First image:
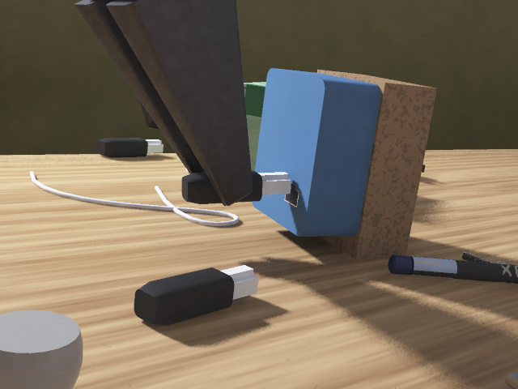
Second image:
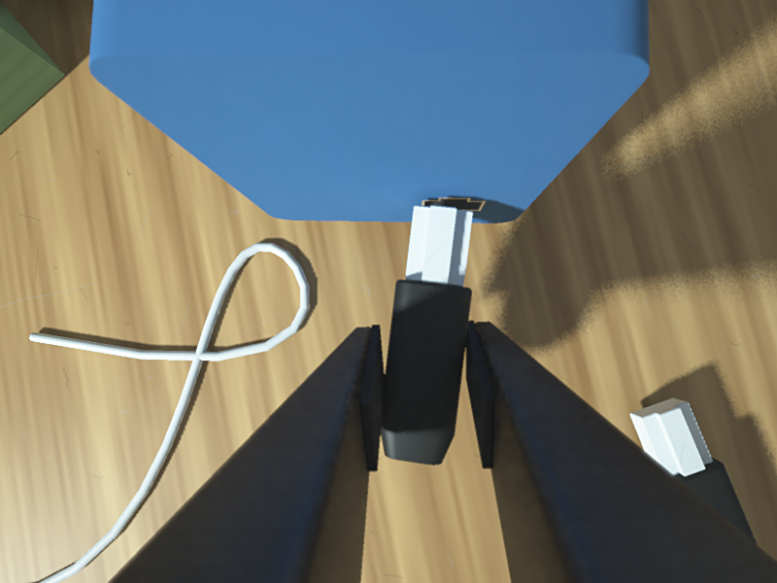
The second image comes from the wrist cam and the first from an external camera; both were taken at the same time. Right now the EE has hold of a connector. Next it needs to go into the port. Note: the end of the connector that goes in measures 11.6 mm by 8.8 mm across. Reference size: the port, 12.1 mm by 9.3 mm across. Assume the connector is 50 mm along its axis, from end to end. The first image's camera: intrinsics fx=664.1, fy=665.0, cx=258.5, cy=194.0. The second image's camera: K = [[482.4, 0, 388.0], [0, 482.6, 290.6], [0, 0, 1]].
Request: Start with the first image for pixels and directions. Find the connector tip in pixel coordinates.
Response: (286, 184)

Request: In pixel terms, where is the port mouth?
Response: (291, 195)

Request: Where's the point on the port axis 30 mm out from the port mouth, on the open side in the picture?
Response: (235, 195)

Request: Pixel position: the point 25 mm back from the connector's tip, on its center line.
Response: (237, 186)

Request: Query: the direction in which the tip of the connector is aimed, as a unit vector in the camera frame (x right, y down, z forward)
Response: [0.94, -0.05, 0.33]

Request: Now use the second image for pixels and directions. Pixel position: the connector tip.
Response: (442, 210)

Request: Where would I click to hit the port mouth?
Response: (452, 205)

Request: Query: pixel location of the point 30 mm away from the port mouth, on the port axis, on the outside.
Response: (449, 345)

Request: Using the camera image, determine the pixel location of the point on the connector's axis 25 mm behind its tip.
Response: (428, 331)

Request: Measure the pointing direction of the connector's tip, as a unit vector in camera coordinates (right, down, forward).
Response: [0.12, -0.99, -0.02]

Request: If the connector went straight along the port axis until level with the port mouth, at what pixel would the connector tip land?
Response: (443, 198)

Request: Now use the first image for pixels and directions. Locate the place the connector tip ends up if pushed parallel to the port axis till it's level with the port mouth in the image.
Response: (291, 184)

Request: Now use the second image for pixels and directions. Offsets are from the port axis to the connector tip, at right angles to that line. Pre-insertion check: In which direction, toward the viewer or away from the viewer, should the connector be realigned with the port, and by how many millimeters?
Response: Away from the viewer, 5 mm

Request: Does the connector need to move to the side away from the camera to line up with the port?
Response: Yes

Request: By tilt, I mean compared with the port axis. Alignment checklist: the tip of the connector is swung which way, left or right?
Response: right

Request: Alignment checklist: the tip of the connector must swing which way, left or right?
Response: left

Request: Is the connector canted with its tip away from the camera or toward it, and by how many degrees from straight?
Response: Tip toward the camera, 4.8°

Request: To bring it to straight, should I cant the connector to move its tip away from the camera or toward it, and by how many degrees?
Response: Tip away from the camera, 4.8°

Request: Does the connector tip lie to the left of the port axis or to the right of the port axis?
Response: left
